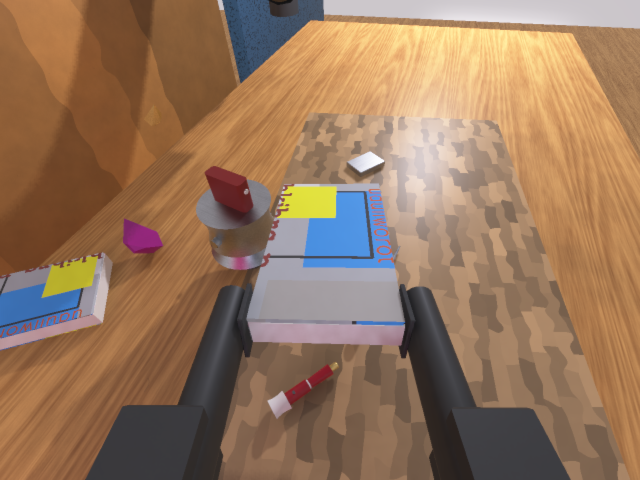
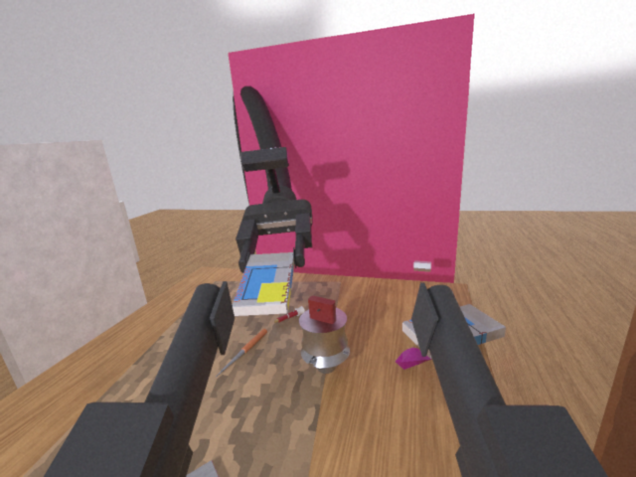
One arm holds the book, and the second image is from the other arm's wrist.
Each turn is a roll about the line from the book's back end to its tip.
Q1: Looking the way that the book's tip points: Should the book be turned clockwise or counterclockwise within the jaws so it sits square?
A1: clockwise
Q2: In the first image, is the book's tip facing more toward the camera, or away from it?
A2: away
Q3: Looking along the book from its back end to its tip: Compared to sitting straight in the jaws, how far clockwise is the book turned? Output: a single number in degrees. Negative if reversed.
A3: -2
